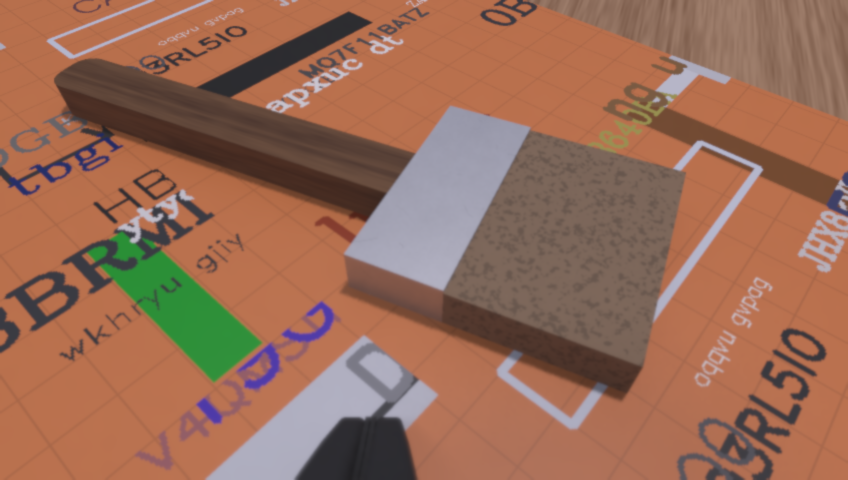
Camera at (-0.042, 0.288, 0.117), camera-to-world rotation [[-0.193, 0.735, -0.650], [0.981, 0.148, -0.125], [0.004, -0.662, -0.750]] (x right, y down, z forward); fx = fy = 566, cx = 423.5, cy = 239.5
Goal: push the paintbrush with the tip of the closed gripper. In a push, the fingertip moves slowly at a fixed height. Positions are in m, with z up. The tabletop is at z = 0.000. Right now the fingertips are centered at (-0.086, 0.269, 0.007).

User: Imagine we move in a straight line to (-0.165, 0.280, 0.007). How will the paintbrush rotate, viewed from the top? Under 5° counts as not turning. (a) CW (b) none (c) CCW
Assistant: c
